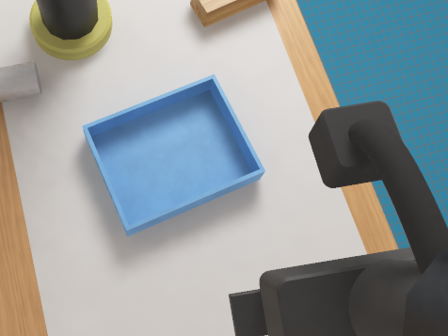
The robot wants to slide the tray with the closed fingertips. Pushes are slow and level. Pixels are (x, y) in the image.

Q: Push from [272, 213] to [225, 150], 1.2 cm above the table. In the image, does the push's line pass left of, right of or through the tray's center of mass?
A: Right of it

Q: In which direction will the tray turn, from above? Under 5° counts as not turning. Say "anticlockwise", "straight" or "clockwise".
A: anticlockwise
